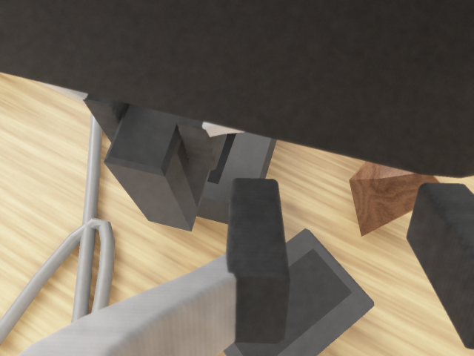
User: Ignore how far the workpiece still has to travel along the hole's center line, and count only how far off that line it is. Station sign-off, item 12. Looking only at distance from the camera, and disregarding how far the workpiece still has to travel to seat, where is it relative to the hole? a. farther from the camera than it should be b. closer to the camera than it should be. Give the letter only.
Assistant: b
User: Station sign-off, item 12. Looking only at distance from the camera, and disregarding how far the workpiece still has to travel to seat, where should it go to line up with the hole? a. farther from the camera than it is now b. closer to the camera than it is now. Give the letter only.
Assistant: a
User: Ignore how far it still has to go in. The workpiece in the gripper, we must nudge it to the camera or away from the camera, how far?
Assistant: Away from the camera, 26 mm.
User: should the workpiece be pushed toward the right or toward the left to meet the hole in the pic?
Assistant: toward the right
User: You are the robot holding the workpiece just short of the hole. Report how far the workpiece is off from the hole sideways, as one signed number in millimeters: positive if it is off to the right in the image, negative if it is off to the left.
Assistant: -16 mm
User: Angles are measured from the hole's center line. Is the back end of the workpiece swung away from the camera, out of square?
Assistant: No
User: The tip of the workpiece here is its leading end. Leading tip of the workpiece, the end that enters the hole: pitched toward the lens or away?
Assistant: Away
